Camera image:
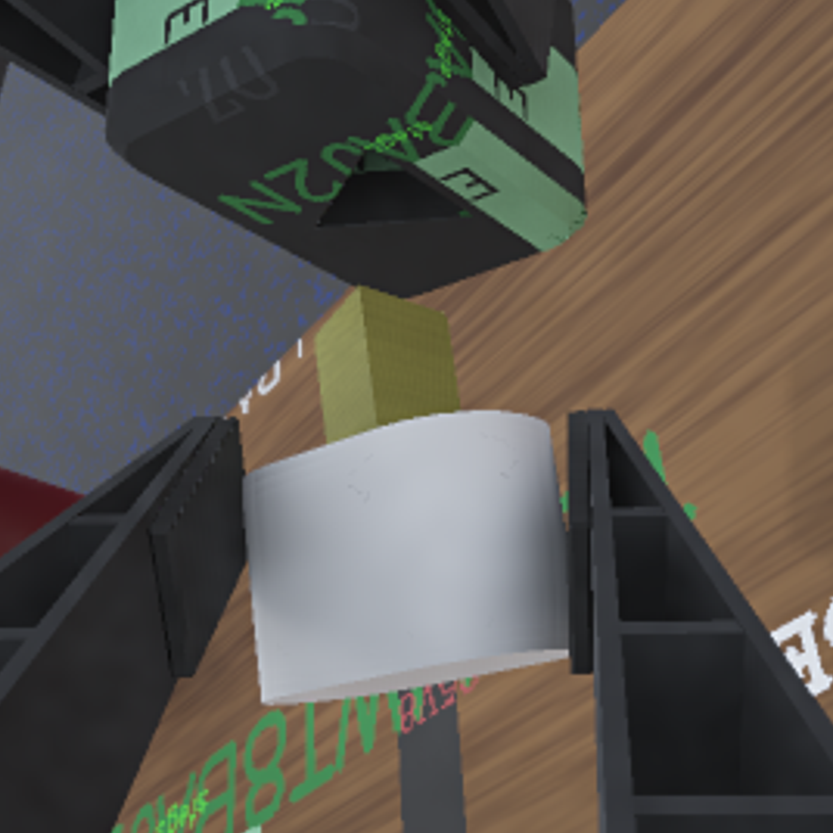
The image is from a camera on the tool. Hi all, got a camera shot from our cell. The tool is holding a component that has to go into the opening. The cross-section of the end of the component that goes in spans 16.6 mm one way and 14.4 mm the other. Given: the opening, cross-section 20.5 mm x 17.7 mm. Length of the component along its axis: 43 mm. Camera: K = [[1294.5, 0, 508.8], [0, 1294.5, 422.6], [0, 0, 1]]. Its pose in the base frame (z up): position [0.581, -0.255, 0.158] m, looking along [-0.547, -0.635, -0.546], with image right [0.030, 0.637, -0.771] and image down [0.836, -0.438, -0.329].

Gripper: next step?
Tilt the component's back end 7.0° left and 5.5° toward the camera, pivoting on its tip. Shift the component 2 mm right and 2 mm away from the camera. Then guide it straight in.
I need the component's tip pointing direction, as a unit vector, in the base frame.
[-0.94, 0.17, 0.29]
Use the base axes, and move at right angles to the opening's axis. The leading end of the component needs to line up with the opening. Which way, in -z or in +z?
-z
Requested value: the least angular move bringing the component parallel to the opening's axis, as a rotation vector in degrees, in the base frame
[-1, -9, 1]
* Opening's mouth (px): (386, 199)
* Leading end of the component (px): (373, 311)
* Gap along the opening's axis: 16 mm
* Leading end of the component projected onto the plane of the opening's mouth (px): (373, 190)
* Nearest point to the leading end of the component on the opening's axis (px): (386, 318)
